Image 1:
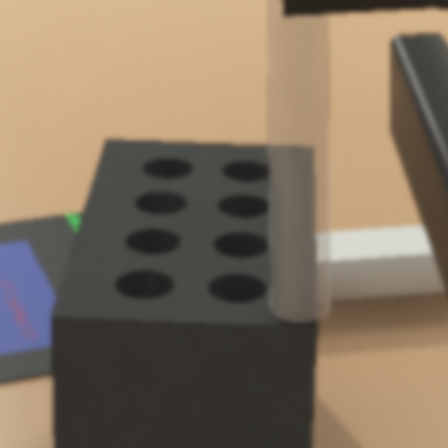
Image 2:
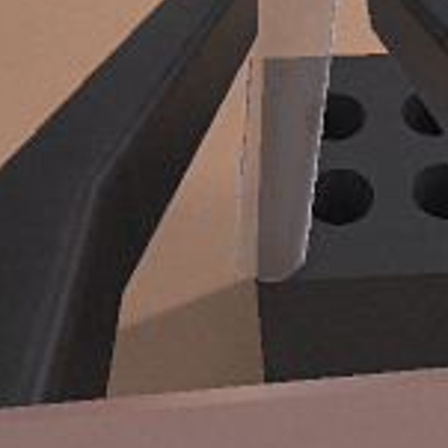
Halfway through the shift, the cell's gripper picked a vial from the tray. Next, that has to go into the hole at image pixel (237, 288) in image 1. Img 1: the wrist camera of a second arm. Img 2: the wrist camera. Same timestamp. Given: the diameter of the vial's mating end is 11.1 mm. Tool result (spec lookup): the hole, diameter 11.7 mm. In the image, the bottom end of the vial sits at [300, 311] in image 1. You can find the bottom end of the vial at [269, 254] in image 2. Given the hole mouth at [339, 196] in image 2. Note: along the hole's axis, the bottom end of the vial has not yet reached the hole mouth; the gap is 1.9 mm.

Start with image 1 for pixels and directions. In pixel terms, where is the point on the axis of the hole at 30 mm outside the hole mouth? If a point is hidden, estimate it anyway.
[241, 144]

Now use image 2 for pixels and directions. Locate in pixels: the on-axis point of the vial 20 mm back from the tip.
[279, 159]

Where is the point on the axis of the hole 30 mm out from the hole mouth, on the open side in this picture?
[336, 61]

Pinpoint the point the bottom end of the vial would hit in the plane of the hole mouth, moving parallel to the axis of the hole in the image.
[270, 262]

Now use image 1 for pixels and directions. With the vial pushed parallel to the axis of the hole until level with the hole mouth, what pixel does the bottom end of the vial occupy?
[300, 320]

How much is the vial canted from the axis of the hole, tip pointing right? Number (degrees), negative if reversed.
3

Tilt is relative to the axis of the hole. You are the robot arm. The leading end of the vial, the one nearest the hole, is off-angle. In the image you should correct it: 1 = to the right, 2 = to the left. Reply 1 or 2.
2

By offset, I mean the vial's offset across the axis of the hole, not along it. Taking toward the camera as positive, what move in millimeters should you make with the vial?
-11.3 mm

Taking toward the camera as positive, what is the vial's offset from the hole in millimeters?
11.3 mm

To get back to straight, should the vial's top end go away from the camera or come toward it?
Toward
